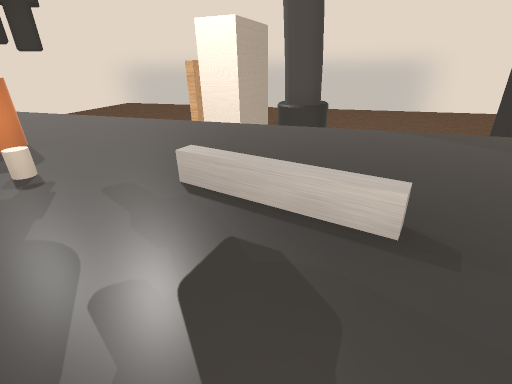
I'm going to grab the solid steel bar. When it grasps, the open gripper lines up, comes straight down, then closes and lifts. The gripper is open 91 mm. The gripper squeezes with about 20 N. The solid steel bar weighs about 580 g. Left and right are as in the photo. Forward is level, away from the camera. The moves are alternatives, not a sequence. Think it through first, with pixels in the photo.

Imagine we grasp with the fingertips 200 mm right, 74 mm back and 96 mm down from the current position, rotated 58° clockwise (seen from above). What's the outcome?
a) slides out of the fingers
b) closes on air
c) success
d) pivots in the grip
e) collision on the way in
Open fingertips: (231, 221) and (301, 172)
Their height above the table: 5 mm
Way in: clear.
The fingers overlap it by 22 mm from their tips.
Width at the pads: 17 mm
Once gripped, the pads press on it head-on.
Weight: about 580 g
Center of mass: (271, 182), 0 mm horizontally from the middle of where it's gripped
The pads can hold that.
Answer: c

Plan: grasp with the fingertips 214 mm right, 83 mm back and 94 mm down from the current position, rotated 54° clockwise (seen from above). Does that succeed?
Open fingertips: (262, 229) and (318, 173)
Their height above the table: 7 mm
Way in: clear.
The fingers overlap it by 20 mm from their tips.
Width at the pads: 17 mm
Once gripped, the pads press on it head-on.
Weight: about 580 g
Center of mass: (271, 182), 18 mm horizontally from the middle of where it's gripped
The pads can hold that.
Answer: Yes.

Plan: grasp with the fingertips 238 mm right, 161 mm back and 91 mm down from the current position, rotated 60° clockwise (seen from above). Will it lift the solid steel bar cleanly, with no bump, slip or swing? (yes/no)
Open fingertips: (337, 361) and (403, 222)
Their height above the table: 10 mm
Way in: a finger hits the solid steel bar at (393, 186).
Answer: no
